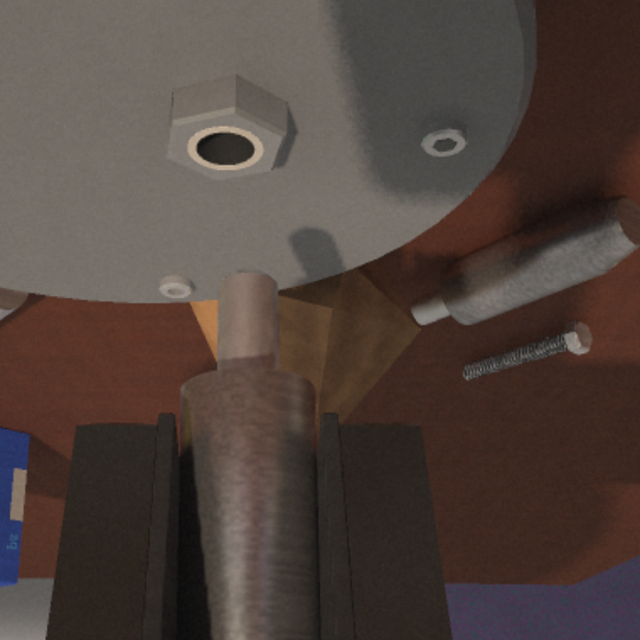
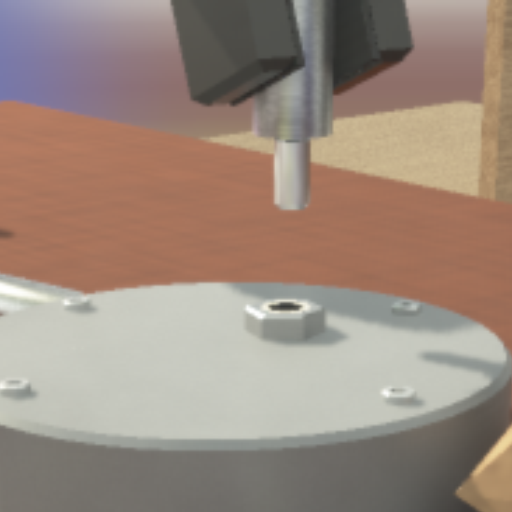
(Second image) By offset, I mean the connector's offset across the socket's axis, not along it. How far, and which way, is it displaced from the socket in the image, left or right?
1.0 mm right
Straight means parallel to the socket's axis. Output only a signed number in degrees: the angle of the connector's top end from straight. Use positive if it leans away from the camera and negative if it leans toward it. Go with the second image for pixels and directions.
1.6
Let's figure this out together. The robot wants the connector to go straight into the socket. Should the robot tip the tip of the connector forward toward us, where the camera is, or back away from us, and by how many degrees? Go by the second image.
Back away from us, 1.6 degrees.
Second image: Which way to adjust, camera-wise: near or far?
Near.
